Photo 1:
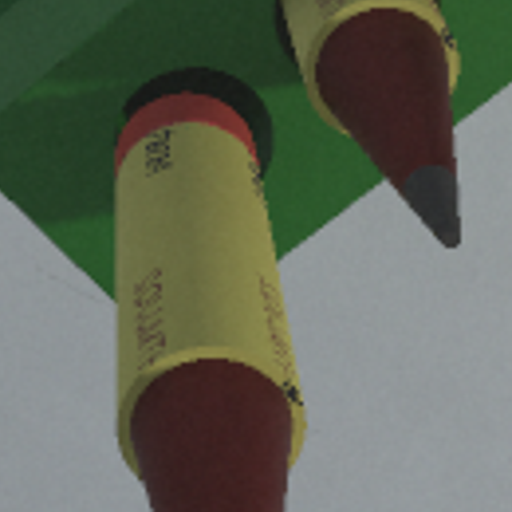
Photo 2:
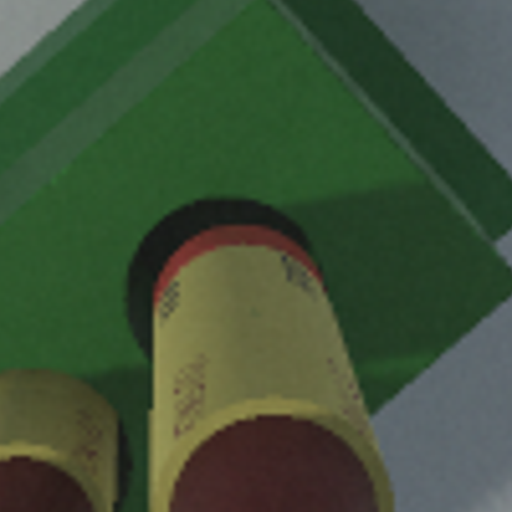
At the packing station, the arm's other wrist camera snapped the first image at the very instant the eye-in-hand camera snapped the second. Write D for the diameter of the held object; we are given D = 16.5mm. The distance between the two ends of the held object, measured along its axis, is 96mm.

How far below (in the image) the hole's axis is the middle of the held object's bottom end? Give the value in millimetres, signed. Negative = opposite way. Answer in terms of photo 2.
+0.2
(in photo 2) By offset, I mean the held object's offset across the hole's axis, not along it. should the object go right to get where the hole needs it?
no
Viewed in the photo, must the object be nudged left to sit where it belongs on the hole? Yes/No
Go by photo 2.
Yes
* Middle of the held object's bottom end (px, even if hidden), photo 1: [185, 153]
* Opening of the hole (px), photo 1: [193, 142]
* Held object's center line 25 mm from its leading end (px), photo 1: [194, 252]
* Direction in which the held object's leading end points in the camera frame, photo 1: [0.00, -0.39, 0.92]
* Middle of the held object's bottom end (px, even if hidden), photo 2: [239, 307]
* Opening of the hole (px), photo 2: [225, 295]
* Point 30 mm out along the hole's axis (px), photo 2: [237, 382]
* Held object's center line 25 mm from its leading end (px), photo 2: [251, 381]
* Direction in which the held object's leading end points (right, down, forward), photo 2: [0.00, -0.10, 1.00]
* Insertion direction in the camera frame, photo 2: [0.00, -0.10, 1.00]
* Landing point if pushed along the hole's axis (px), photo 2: [237, 298]
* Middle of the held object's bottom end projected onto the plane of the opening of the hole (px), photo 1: [184, 140]
